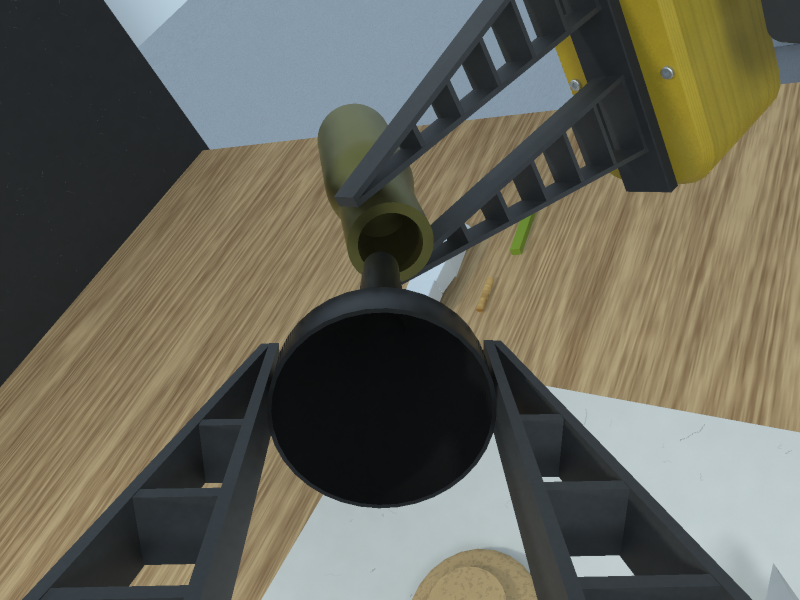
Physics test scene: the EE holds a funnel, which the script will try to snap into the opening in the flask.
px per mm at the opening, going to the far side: 3.1

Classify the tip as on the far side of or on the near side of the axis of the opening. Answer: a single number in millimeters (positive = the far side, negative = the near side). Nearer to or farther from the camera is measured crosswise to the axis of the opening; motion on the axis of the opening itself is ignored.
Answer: +0.7

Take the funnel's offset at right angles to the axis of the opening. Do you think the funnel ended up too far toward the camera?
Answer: No
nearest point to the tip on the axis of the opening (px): (396, 261)
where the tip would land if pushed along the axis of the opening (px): (375, 251)
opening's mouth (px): (390, 244)

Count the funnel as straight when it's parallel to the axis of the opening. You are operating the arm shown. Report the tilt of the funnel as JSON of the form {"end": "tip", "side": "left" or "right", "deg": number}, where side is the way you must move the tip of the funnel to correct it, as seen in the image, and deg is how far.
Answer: {"end": "tip", "side": "left", "deg": 5}

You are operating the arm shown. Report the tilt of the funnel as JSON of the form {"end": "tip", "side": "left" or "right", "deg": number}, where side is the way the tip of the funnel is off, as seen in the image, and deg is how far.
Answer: {"end": "tip", "side": "right", "deg": 5}
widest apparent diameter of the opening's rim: 66 px
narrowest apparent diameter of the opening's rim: 60 px
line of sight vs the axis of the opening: 23 degrees
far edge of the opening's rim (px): (399, 272)

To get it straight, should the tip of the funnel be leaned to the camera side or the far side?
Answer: Lean it 6° to the camera side.

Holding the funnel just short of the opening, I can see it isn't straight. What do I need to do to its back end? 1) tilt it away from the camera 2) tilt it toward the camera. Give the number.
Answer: 1
